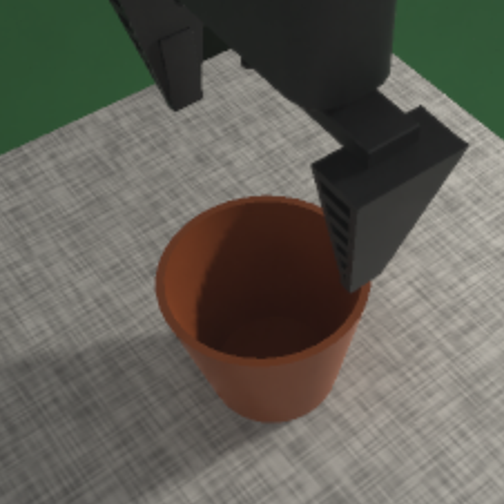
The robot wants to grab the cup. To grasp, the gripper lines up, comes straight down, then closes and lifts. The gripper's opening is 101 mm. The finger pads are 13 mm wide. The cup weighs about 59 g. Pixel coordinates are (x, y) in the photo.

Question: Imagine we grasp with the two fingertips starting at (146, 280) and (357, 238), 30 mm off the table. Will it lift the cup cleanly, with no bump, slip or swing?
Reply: No.
